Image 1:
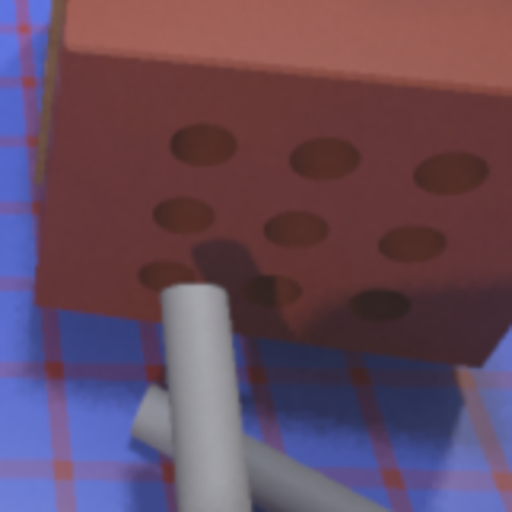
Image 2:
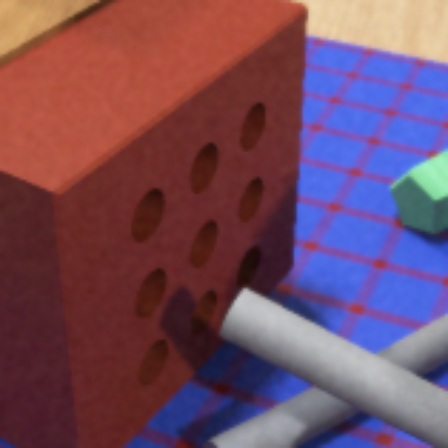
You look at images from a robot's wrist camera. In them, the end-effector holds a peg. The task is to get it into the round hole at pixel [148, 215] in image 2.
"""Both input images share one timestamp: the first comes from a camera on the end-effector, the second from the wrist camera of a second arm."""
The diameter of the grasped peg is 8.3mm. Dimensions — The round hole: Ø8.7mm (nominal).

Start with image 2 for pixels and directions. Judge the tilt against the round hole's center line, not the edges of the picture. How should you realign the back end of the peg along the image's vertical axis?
Tilt it up
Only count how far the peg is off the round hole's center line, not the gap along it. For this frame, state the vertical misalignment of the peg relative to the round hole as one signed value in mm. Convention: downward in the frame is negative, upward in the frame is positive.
-8.6 mm
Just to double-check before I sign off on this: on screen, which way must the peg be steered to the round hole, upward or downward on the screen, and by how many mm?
Upward, 8.6 mm
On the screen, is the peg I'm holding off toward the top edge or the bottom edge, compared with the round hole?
bottom
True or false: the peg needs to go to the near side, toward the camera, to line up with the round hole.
True
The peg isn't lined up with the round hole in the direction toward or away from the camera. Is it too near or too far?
Too far
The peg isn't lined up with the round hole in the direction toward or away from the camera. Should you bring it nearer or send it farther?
Nearer
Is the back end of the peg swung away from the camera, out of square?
Yes
